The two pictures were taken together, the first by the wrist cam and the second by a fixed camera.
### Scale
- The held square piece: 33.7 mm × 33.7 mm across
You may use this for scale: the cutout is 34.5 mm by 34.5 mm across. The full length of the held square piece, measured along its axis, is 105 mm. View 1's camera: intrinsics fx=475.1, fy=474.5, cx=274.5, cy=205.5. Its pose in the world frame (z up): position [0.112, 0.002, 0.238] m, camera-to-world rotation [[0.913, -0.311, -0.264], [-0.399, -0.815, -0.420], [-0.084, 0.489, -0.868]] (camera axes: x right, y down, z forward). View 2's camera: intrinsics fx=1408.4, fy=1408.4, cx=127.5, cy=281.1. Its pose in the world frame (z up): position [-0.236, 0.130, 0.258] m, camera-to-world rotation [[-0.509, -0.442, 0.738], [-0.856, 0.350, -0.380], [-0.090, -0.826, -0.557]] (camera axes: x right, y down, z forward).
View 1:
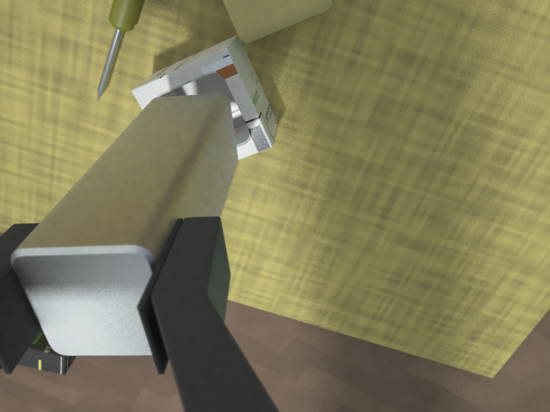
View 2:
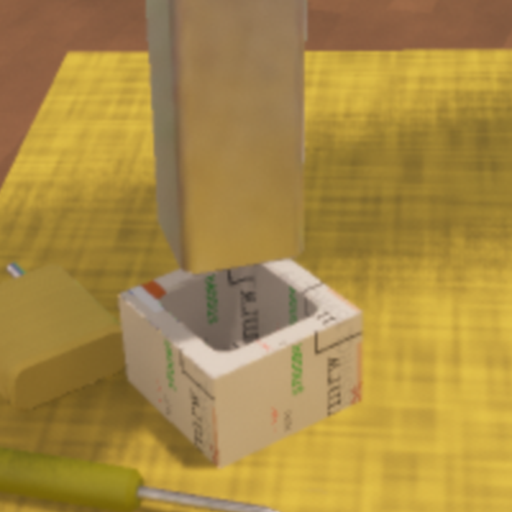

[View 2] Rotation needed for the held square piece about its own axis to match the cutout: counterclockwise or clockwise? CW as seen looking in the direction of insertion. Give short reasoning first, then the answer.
Across its tip, its midline runs from (172, 246) to (283, 228)
Matched to the cutout, that would run from (180, 255) to (275, 219)
So it's rolled about 18° clockwise
Final answer: counterclockwise
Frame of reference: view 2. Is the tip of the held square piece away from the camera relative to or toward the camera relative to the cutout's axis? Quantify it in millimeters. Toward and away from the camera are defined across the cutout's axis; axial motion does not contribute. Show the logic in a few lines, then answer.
View 2: tip at (228, 237), cutout at (237, 301)
View 1: tip at (195, 133), cutout at (203, 119)
Let g be the gap along the axis, d the offset away from view 2's camera, and s the offset to the right in view 2
s ≈ -1.4 mm
In view 2 it looks 17.7 mm out along the axis: 0.82 g + 0.57 d = 17.7
In view 1 it looks 0.4 mm across the axis (right is positive): 0.9 d + 0.44 s = 0.4
Solving: g = 20.8 mm, d = 1.1 mm
Final answer: 1.1 mm away
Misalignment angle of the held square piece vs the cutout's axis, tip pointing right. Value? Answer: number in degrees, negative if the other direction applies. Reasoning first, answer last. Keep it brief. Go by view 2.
Tip at (228, 237)
50 mm back along its center line: (224, 68)
If it were straight, that would be at (218, 70)
The difference has a component of 6.1 px right
At about 3.97 px/mm, that's 6.1 / 3.97 = 1.5 mm
Its tail end leans asin(1.5 / 50) = 2° that way, so its tip points left
Final answer: -2
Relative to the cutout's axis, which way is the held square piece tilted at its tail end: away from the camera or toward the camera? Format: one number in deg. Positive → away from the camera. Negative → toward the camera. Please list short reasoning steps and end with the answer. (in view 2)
Tip at (228, 237)
50 mm back along its center line: (224, 68)
If it were straight, that would be at (218, 70)
The difference has a component of 1.2 px away from the camera
At about 1.73 px/mm, that's 1.2 / 1.73 = 0.7 mm
Its tail end leans asin(0.7 / 50) = 1° that way, so its tip points toward the camera
Final answer: +1
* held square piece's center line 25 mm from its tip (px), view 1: (181, 158)
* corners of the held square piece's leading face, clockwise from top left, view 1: (151, 99), (226, 94), (237, 164), (167, 168)
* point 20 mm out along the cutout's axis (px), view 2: (234, 241)
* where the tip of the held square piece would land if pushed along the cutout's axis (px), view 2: (232, 299)
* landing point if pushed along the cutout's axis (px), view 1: (206, 117)
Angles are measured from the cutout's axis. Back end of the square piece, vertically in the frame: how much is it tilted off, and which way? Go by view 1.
2°, down
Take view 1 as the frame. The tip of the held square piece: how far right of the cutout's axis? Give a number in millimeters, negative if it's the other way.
+1.3
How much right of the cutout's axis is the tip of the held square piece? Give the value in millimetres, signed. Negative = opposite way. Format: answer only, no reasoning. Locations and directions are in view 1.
+1.3
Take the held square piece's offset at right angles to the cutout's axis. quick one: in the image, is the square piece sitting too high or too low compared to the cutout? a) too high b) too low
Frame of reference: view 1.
a
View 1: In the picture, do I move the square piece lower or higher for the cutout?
Move it lower in the picture.
